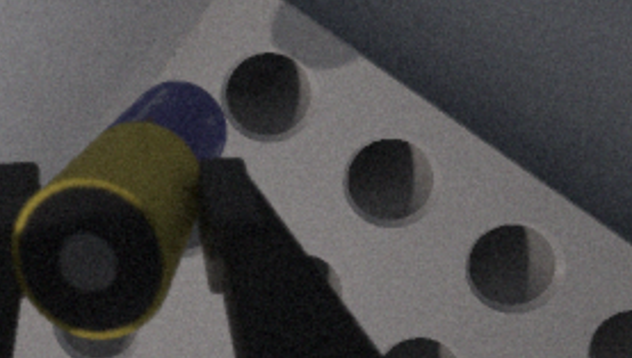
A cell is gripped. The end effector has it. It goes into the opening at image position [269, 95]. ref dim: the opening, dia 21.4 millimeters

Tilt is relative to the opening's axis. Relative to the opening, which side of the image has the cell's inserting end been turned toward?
Right
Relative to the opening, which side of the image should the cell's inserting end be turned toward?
Left
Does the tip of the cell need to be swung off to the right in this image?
No.
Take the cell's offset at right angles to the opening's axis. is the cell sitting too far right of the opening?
no
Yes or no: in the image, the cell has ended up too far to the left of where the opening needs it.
Yes
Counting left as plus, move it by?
-23.7 mm
